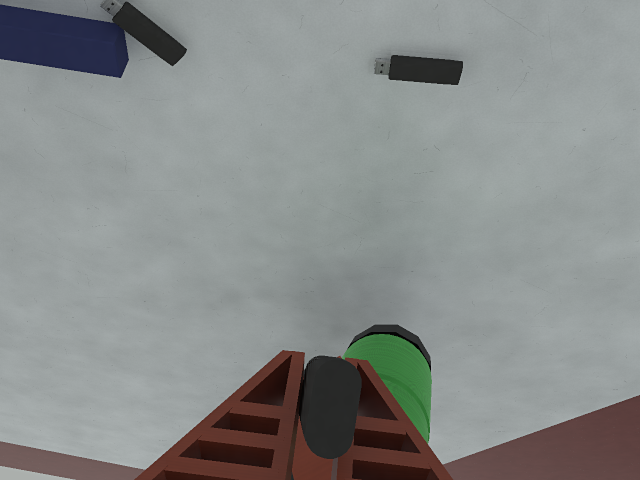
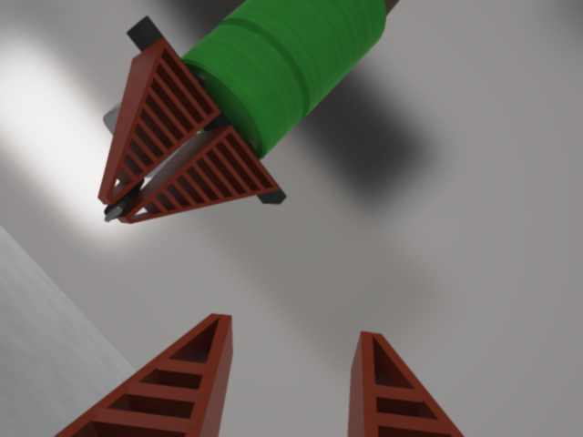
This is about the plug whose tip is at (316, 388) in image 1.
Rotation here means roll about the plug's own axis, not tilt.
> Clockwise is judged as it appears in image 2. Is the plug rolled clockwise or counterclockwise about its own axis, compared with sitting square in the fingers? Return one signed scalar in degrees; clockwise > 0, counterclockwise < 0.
-3
